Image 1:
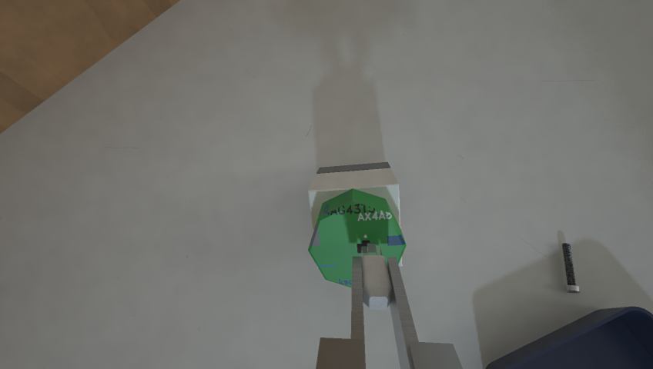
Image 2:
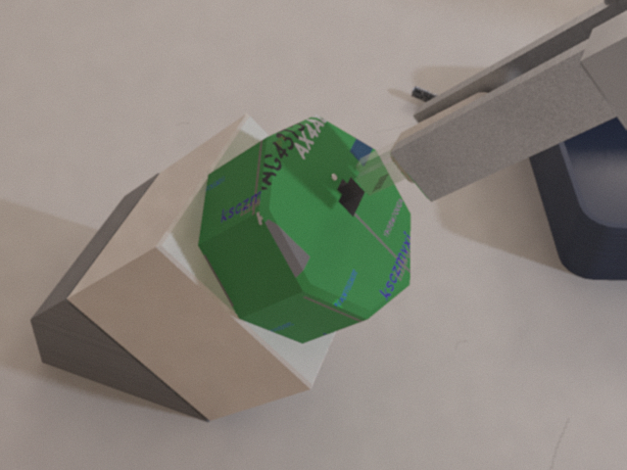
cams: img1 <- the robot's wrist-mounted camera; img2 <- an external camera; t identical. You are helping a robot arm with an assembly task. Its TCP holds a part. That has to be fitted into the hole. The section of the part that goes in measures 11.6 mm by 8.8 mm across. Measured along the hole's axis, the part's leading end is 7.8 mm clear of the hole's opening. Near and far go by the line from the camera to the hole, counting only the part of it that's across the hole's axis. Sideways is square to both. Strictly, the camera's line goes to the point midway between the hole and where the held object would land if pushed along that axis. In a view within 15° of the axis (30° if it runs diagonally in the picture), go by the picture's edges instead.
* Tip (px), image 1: (370, 250)
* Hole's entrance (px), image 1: (366, 248)
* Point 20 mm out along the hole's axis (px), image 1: (367, 264)
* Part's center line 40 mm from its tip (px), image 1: (376, 291)
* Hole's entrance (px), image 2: (351, 196)
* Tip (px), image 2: (368, 176)
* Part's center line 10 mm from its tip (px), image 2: (393, 164)
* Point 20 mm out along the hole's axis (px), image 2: (400, 171)
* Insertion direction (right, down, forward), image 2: [-0.66, 0.33, 0.67]
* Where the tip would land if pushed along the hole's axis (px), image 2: (350, 186)
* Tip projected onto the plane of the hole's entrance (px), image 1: (370, 245)
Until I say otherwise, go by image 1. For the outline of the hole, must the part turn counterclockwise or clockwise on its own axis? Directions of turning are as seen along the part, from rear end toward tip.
Counterclockwise
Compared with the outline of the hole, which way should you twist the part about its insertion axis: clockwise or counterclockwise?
Twist it counterclockwise.
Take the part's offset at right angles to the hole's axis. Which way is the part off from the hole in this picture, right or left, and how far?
Right, 2.8 mm
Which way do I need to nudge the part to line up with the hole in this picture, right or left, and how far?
Left, 2.8 mm
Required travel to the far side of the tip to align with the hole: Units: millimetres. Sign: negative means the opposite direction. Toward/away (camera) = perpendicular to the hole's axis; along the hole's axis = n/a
2.0
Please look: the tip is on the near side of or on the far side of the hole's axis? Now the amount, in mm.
Near side, 2.0 mm
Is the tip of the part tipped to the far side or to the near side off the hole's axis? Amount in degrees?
Near side, 2.1 deg
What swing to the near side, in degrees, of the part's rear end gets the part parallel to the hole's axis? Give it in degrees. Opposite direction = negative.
2.1
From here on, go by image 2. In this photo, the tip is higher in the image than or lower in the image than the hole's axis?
Higher
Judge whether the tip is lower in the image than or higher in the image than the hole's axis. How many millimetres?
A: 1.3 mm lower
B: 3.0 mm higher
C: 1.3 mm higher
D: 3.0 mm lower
B
